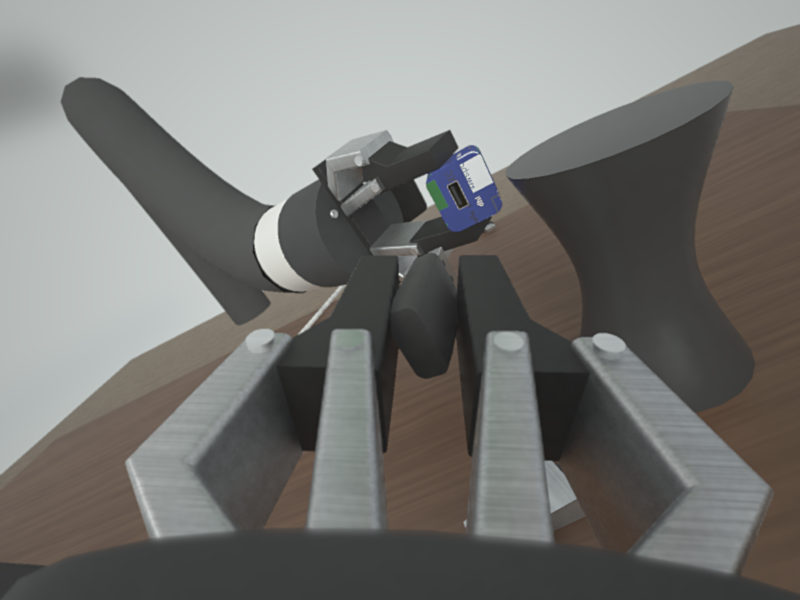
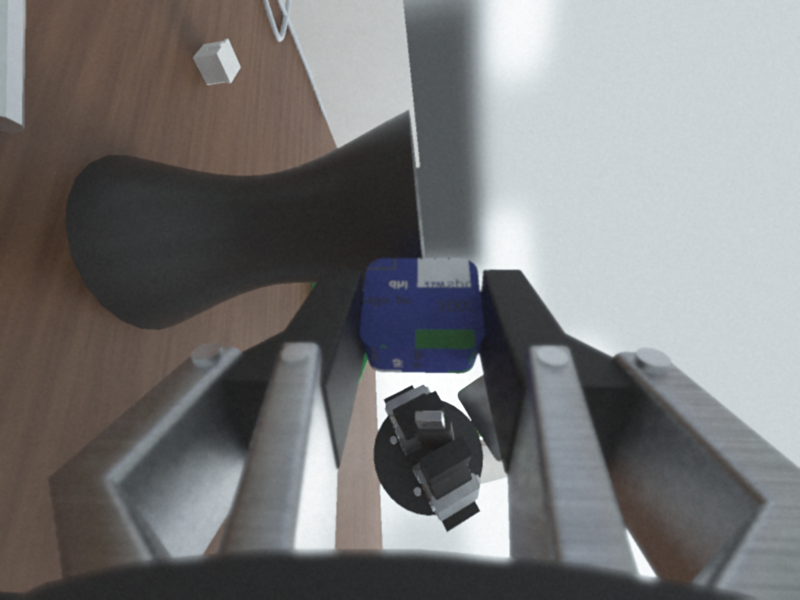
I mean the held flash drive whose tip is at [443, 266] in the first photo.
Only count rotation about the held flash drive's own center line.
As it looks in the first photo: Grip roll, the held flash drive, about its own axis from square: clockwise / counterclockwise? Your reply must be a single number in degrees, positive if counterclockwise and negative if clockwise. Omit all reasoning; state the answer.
+28
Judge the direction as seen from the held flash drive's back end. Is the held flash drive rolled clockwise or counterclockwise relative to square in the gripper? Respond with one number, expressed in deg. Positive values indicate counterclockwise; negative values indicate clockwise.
+28
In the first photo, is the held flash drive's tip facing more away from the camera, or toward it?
away
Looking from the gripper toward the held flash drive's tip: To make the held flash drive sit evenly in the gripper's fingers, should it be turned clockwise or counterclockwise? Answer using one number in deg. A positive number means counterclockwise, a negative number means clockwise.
-28
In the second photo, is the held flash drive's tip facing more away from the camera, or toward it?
toward
